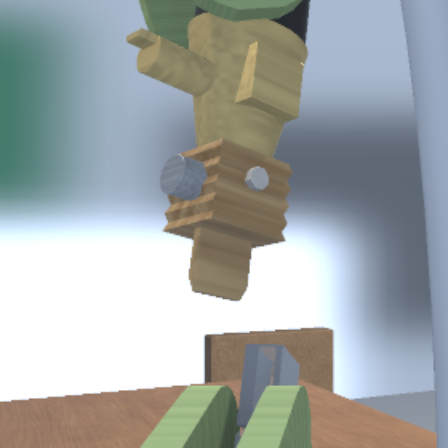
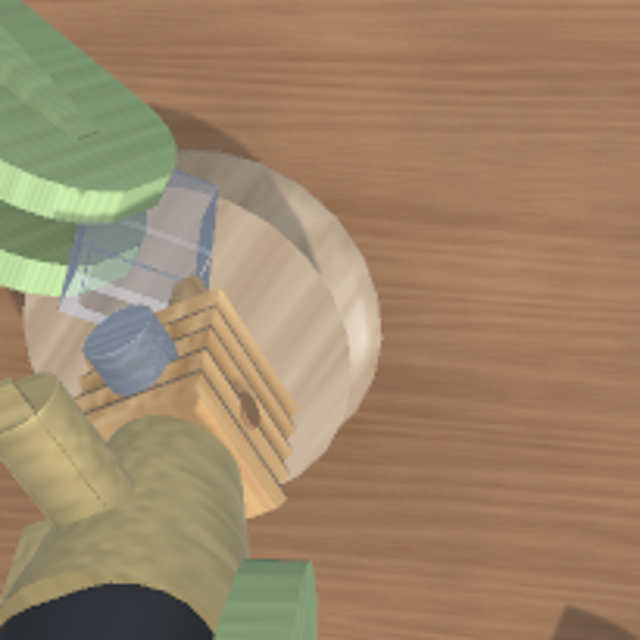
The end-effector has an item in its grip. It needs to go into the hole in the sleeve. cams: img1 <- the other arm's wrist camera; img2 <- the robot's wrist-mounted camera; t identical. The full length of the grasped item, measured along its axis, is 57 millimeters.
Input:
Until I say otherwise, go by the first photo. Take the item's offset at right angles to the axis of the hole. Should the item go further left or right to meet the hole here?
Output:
right
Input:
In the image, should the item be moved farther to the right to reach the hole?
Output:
Yes
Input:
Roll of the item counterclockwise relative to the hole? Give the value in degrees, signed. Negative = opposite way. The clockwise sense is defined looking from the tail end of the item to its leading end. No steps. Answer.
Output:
-38
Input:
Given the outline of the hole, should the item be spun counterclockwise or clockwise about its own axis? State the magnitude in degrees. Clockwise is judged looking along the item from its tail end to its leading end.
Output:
38° counterclockwise
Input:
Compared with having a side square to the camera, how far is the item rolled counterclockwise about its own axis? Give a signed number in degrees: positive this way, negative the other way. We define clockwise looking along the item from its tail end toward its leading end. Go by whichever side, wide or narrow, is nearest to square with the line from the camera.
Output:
35
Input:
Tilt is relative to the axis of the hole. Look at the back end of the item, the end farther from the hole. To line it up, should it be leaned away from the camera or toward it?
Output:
Away
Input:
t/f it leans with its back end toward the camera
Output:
true
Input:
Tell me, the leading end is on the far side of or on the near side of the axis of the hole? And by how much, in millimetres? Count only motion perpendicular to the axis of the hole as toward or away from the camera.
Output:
6.6 mm to the far side
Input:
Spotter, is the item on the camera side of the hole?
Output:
No
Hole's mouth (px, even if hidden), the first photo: (274, 355)
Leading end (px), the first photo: (216, 296)
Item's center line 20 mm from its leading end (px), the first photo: (233, 165)
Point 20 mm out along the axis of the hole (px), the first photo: (287, 215)
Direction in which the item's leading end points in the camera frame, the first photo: [-0.04, 0.94, -0.34]
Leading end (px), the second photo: (211, 309)
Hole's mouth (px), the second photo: (132, 313)
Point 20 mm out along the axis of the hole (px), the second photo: (108, 460)
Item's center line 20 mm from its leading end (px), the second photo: (175, 464)
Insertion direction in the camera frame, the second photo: [-0.08, -0.54, 0.84]
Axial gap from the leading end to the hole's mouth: 9.2 mm
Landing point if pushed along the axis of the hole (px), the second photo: (217, 248)
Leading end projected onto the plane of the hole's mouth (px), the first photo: (208, 360)
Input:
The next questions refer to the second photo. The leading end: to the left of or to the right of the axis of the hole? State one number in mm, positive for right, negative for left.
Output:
6.9
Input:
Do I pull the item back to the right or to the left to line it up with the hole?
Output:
left
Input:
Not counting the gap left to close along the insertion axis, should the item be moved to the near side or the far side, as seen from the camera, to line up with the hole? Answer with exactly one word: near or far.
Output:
far
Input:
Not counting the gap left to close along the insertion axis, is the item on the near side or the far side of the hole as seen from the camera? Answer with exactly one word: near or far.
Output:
near
